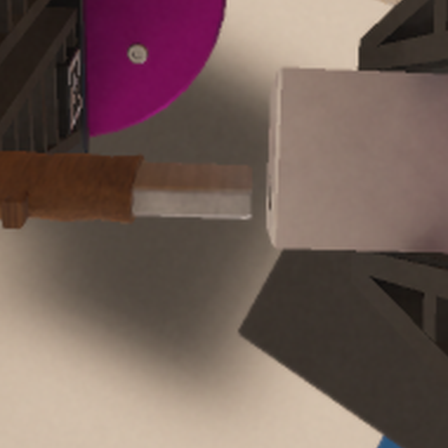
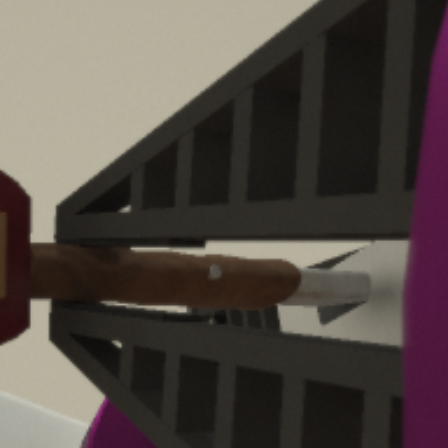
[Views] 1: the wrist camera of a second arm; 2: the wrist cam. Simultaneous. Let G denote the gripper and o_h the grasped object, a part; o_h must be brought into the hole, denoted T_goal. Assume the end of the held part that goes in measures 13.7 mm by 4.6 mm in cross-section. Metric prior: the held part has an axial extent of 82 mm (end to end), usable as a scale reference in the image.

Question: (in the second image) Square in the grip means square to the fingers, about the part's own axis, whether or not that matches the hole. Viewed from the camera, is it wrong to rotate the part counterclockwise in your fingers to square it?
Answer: Yes
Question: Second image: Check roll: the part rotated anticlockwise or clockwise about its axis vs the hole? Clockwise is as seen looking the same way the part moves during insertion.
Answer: Clockwise
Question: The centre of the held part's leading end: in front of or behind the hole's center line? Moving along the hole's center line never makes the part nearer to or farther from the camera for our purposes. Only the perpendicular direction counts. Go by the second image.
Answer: In front
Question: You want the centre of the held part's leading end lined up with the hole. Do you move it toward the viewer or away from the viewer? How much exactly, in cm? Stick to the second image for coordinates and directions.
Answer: 0.39 cm away
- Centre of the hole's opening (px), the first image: [270, 193]
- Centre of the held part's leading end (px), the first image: [251, 191]
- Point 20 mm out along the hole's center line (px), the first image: [129, 188]
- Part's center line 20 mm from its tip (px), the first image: [113, 187]
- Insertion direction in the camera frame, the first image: [0.99, 0.03, 0.11]
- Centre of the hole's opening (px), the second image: [342, 299]
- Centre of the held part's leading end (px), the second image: [344, 290]
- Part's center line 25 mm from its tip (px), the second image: [210, 282]
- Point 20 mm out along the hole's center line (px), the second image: [239, 294]
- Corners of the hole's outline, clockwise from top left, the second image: [315, 300], [365, 270], [371, 298], [320, 327]
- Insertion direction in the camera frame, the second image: [0.91, 0.05, 0.41]
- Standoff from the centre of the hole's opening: 0.27 cm
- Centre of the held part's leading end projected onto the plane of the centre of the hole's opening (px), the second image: [358, 291]
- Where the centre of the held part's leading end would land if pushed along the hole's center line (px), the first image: [269, 192]
